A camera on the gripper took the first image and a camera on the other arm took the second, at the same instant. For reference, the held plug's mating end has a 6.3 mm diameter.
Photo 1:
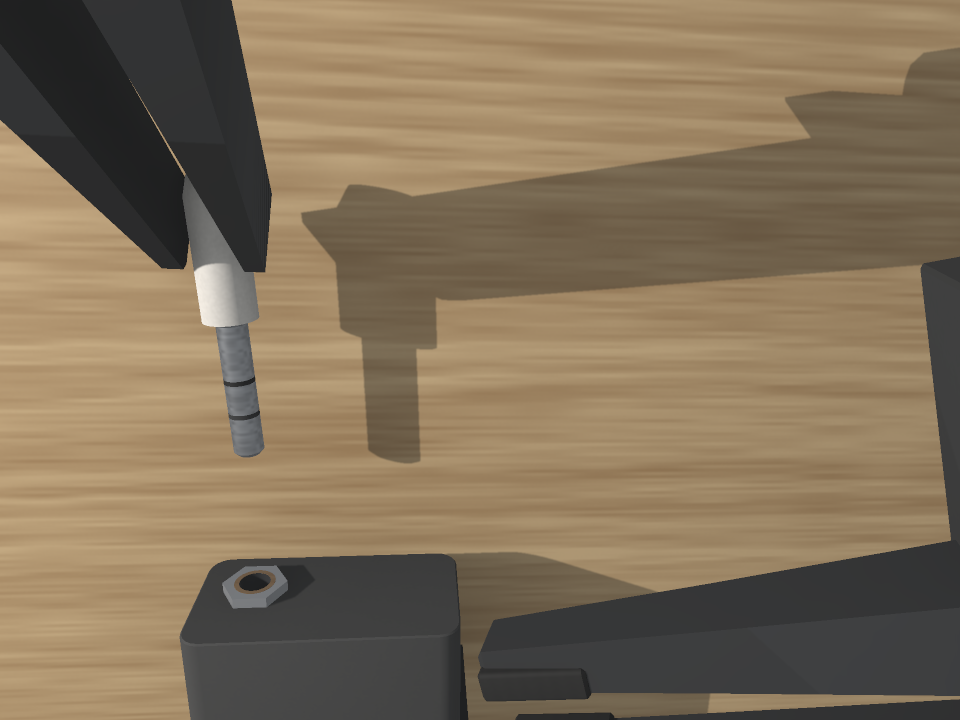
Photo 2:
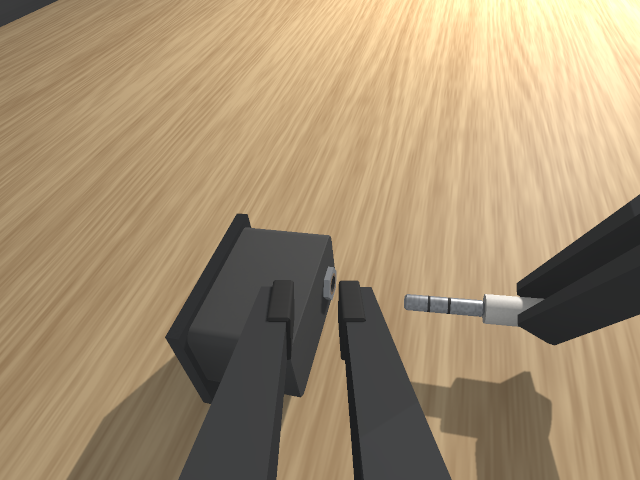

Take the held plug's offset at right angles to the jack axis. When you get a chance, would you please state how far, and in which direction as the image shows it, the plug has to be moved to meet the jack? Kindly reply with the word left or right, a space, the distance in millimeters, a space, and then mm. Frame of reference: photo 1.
left 1 mm

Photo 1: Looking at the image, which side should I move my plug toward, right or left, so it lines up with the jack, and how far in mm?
Left, 1 mm

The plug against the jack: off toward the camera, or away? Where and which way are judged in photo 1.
away

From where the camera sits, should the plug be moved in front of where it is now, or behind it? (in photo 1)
in front

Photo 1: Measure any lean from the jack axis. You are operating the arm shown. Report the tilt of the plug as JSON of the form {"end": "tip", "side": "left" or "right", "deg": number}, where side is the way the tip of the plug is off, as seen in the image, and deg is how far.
{"end": "tip", "side": "right", "deg": 3}

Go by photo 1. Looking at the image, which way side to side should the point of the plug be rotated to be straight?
Left

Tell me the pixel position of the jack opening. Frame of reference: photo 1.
[255, 581]

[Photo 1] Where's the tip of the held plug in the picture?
[249, 453]

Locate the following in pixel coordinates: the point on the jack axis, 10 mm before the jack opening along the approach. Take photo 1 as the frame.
[251, 542]

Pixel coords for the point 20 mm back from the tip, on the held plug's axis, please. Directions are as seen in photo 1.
[237, 365]

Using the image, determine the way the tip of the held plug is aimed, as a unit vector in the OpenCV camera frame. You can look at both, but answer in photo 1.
[0.03, 0.94, 0.33]

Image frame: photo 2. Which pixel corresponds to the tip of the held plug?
[404, 301]

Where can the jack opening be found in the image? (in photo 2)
[332, 283]

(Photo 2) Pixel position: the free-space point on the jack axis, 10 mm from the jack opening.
[357, 286]

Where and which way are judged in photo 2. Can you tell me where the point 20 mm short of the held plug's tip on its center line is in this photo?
[456, 306]

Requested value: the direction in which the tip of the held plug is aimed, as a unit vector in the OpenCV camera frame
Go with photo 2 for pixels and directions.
[-0.97, -0.06, 0.22]

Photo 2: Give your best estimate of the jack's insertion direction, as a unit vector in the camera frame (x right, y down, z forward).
[-0.96, -0.09, 0.24]

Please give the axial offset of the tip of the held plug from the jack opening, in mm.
29

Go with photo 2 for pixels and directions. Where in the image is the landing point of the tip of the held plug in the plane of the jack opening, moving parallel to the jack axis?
[334, 292]

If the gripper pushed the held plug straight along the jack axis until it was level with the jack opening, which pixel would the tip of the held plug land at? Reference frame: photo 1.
[260, 567]

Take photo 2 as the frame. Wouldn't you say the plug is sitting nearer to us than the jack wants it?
No

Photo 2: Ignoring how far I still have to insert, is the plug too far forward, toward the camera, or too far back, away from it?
It's too far back.
